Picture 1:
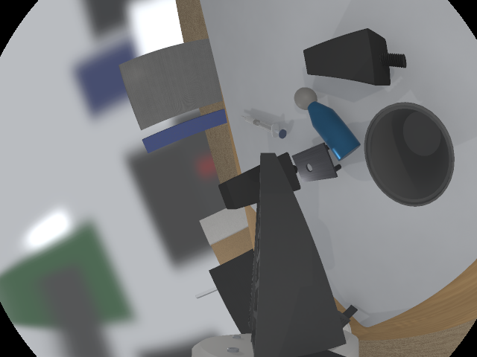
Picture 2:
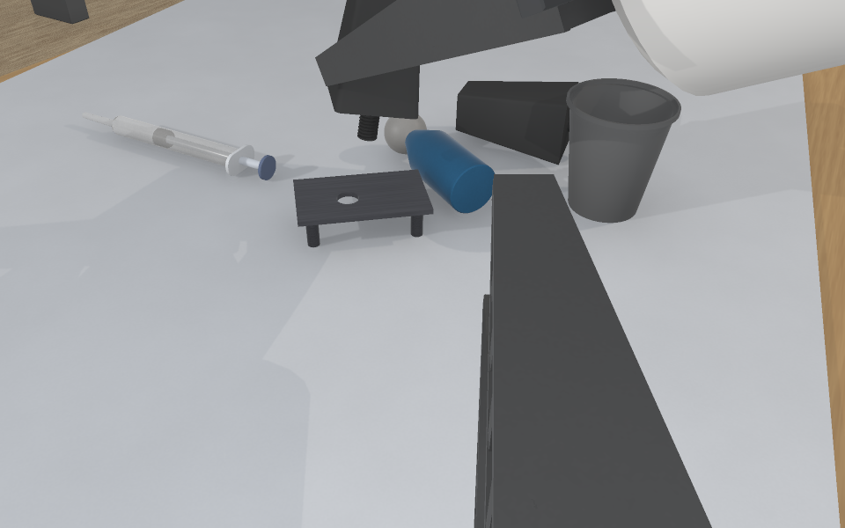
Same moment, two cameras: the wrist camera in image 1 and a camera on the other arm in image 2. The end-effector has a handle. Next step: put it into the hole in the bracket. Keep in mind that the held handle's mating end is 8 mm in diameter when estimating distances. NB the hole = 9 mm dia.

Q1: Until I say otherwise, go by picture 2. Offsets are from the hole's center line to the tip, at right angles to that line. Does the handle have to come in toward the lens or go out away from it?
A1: in

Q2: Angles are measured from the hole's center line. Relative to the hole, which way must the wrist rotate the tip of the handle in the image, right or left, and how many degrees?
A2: Right, 8.6 degrees

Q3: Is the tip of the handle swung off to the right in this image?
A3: No.

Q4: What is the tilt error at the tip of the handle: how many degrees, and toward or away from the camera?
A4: 5.0° toward the camera

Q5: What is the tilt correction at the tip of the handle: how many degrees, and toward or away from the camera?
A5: 5.0° away from the camera

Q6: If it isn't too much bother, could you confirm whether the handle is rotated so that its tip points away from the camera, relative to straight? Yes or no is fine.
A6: No

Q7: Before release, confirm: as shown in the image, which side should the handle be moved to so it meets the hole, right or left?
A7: Left

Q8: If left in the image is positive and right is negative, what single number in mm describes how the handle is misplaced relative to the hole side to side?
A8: -8.5 mm

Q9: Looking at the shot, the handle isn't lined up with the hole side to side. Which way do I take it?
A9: Left
